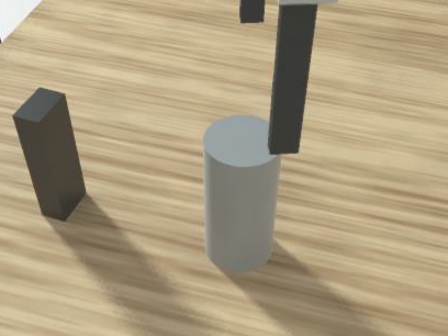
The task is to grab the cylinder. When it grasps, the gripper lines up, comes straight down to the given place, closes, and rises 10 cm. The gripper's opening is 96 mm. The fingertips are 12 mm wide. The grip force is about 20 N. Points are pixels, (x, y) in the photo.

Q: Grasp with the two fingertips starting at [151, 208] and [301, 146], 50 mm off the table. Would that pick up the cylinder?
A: Yes
